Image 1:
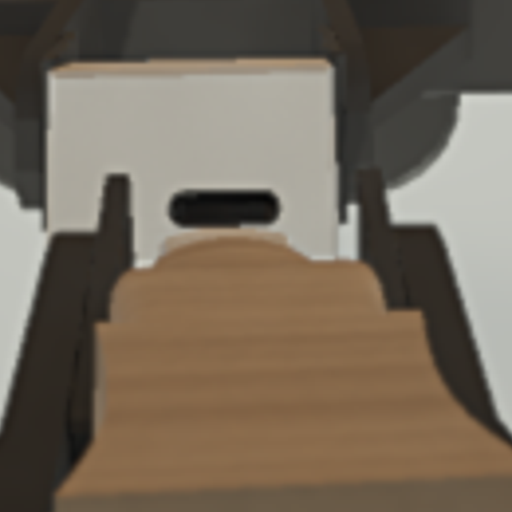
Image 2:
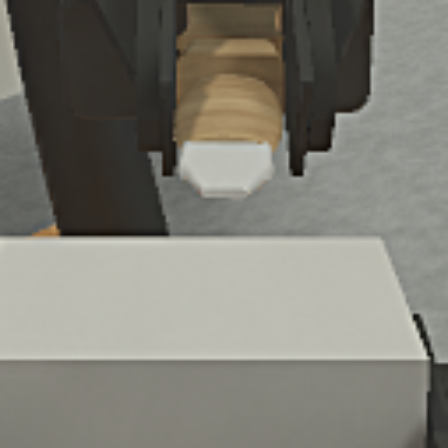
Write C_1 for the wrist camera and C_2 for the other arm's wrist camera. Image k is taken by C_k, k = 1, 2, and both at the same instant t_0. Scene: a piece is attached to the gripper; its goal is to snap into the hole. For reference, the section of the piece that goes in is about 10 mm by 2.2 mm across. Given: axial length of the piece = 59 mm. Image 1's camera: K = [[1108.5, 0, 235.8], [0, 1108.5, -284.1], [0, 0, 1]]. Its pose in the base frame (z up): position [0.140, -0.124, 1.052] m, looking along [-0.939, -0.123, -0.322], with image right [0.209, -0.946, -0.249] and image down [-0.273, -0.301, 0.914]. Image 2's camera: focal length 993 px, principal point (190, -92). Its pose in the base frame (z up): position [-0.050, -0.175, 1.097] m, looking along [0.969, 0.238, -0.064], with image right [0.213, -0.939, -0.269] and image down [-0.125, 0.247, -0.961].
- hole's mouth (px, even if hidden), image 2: (232, 299)
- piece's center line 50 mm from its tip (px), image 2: (232, 48)
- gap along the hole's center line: 22.8 mm
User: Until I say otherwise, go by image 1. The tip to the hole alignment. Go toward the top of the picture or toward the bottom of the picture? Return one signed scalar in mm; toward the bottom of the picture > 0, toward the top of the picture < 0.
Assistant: 1.8
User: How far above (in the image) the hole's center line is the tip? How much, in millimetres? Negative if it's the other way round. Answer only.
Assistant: 1.8
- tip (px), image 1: (222, 235)
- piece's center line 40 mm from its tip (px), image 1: (260, 414)
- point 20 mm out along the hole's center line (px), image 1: (220, 251)
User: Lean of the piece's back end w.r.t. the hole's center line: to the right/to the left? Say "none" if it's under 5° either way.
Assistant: none
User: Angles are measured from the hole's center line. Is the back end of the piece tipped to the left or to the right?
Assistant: right
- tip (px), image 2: (224, 193)
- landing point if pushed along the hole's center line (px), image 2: (234, 320)
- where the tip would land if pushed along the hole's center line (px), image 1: (225, 189)
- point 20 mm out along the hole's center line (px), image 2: (223, 189)
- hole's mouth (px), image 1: (224, 208)
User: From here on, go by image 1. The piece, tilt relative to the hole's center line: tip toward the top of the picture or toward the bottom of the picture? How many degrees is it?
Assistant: up, 0.1°
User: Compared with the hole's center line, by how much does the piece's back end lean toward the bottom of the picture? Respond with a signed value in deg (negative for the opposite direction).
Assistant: 0.1
